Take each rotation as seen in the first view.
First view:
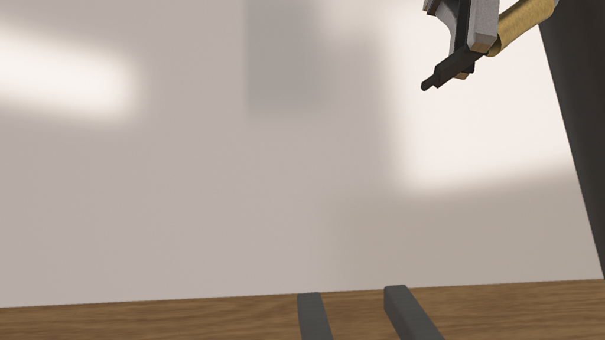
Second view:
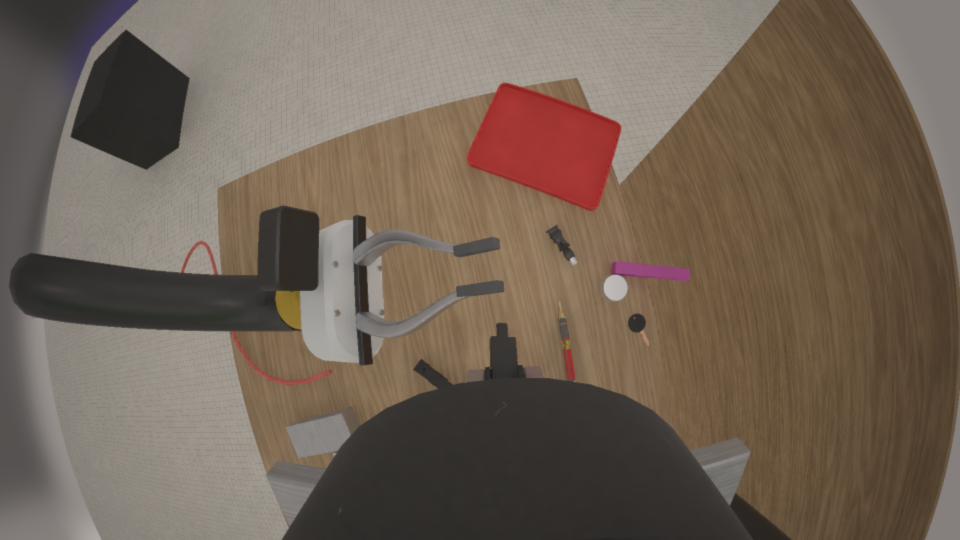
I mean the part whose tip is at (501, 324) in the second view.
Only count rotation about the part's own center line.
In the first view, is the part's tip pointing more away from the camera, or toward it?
toward
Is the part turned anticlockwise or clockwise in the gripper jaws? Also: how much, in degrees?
14° anticlockwise
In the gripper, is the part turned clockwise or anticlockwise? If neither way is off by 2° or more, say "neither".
anticlockwise
